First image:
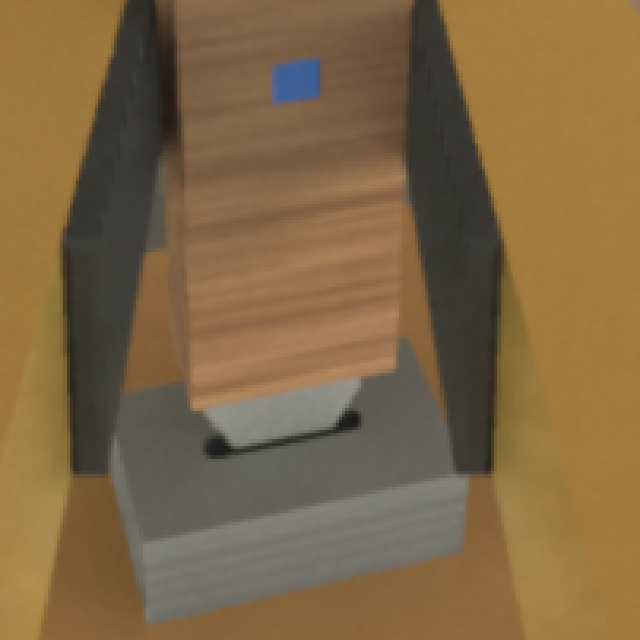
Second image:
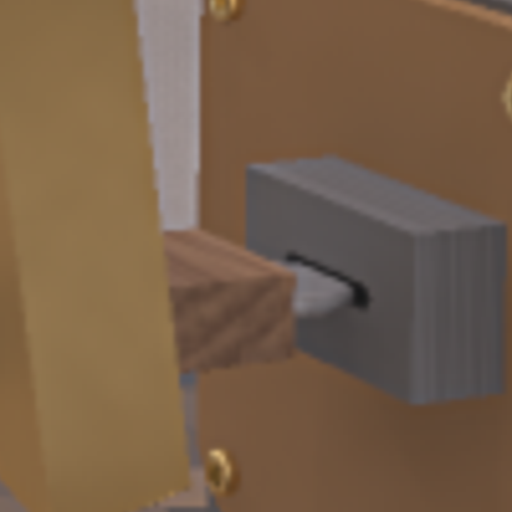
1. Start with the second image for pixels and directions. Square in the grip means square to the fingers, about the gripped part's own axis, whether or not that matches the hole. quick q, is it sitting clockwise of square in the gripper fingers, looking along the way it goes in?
no
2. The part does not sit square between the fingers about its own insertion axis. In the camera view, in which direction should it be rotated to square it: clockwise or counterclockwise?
Clockwise
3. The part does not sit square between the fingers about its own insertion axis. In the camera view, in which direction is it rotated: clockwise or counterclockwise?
Counterclockwise
